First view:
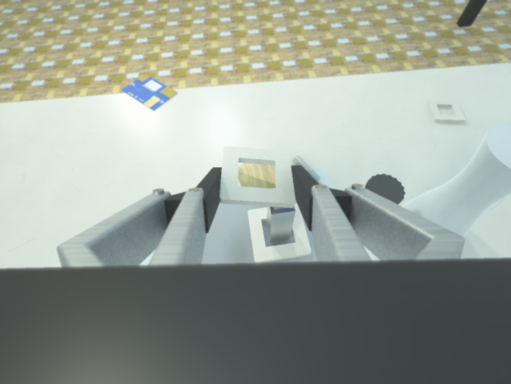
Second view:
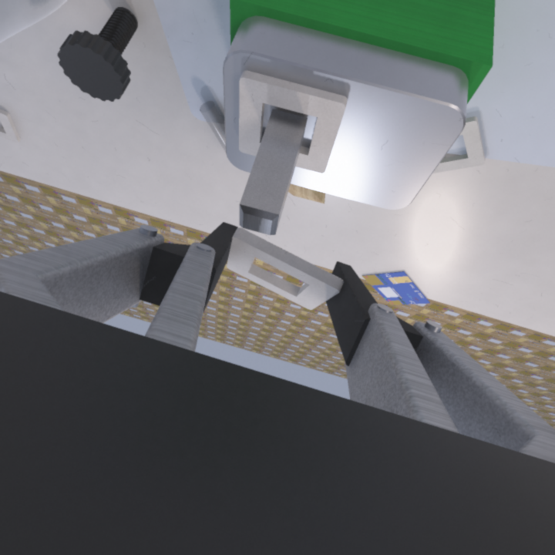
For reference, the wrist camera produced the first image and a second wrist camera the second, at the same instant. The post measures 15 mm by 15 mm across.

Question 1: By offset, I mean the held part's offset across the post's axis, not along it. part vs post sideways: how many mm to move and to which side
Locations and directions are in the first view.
15.4 mm, right
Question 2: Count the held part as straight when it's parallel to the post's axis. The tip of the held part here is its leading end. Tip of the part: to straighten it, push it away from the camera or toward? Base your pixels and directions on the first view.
Away
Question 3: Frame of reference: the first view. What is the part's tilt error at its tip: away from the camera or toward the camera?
The tip is off by 8° toward the camera.
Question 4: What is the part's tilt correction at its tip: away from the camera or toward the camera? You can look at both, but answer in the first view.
The tip needs 8° away from the camera.
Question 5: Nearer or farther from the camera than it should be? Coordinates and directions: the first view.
farther
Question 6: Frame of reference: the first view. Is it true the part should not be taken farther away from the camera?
Yes
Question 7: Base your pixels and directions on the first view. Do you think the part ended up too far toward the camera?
No
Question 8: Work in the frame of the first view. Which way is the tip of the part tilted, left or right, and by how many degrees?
Left, 9 degrees
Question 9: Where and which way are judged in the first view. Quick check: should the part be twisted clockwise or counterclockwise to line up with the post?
counterclockwise
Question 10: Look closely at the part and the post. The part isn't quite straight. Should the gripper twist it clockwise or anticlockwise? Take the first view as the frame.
anticlockwise
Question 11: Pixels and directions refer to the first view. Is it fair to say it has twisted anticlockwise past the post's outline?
No
